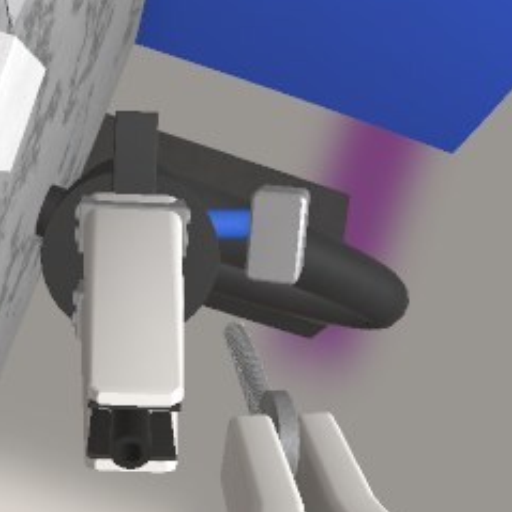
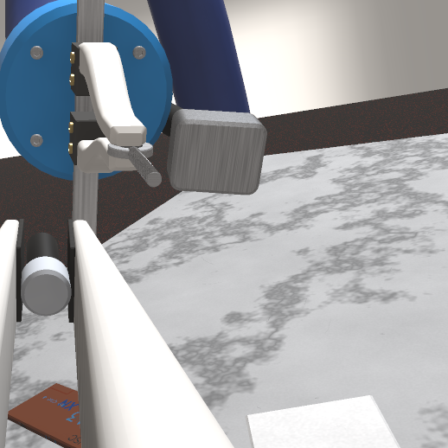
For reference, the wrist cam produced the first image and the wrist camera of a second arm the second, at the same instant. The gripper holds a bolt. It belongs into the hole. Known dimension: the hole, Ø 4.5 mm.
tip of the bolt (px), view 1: [235, 331]
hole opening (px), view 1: [130, 452]
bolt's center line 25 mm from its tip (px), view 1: [266, 415]
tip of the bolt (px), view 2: [154, 179]
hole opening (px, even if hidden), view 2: [42, 247]
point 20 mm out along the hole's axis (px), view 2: [39, 221]
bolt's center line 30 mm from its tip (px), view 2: [130, 150]
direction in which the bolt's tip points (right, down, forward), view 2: [0.09, 0.37, -0.93]
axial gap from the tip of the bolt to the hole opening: 5.4 mm
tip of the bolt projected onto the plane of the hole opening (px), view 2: [158, 185]
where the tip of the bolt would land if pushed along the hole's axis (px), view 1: [230, 319]
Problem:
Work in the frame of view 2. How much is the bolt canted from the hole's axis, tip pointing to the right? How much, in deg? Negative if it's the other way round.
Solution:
+2
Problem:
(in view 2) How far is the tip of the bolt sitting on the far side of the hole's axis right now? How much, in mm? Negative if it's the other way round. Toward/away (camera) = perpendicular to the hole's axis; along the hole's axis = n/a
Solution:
-5.3
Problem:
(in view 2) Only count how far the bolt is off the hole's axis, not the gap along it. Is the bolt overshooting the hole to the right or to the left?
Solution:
right
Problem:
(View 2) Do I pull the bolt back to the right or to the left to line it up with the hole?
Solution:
left
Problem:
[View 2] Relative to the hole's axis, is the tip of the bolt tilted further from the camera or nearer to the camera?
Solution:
further
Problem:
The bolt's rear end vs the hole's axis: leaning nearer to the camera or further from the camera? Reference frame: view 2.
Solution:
nearer
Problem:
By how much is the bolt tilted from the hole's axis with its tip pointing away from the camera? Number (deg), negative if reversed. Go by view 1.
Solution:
-3
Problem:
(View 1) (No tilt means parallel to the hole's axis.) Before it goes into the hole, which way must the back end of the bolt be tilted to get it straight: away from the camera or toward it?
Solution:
The back end must be tilted 3° toward the camera.
